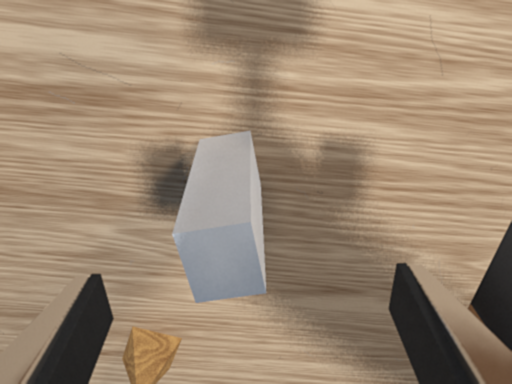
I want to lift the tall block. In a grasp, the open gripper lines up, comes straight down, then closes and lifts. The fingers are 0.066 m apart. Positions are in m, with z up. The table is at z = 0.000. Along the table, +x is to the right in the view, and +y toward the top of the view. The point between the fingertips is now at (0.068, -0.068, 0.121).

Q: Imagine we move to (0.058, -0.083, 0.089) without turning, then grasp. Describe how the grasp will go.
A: The fingers miss it, and close on air.
